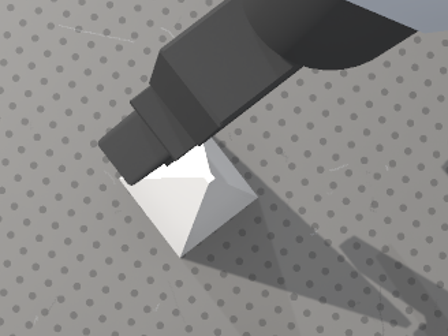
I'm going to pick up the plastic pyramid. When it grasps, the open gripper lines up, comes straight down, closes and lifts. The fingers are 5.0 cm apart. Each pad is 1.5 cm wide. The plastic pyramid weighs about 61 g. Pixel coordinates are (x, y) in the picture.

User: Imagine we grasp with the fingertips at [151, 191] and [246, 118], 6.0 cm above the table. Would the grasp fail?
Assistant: No
